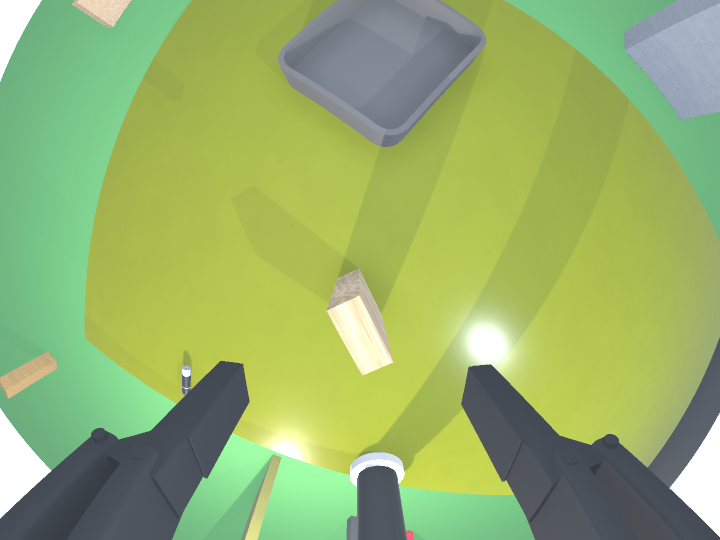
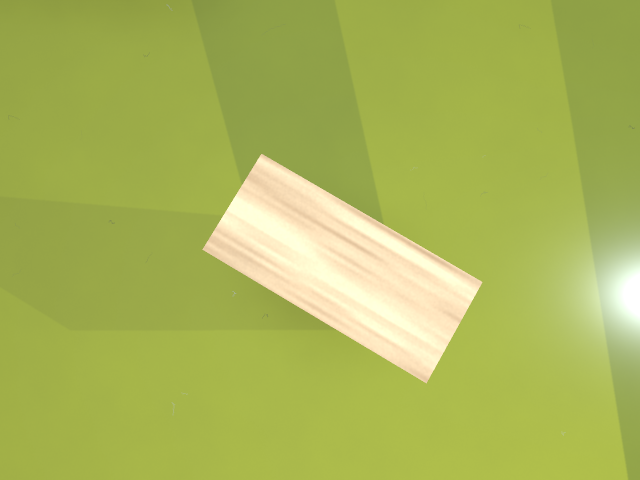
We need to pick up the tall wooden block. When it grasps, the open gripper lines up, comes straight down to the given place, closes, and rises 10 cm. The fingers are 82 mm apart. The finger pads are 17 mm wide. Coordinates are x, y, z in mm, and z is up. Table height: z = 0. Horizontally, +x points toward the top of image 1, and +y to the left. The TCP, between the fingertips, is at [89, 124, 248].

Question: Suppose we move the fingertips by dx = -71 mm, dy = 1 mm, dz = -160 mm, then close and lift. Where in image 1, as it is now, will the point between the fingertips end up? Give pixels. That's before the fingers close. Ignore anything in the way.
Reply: [355, 359]

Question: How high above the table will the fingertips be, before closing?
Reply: 87 mm

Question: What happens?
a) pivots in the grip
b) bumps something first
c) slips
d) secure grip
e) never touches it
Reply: c

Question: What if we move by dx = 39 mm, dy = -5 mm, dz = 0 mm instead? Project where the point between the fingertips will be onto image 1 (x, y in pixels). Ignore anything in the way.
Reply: [371, 283]

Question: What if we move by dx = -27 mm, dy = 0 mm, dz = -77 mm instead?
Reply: [356, 359]

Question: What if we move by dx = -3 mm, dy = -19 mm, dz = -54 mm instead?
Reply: [392, 338]

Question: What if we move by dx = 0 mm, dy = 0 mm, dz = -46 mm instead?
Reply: [356, 340]
